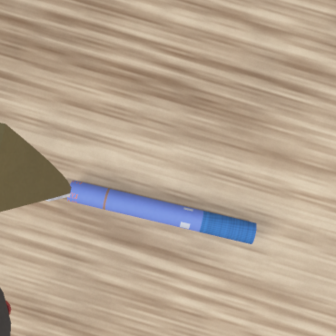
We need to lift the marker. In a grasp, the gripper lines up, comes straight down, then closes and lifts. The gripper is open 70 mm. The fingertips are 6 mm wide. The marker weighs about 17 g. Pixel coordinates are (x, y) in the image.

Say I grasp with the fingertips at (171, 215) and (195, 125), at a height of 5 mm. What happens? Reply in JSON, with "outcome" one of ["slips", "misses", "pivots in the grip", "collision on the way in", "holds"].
{"outcome": "collision on the way in"}
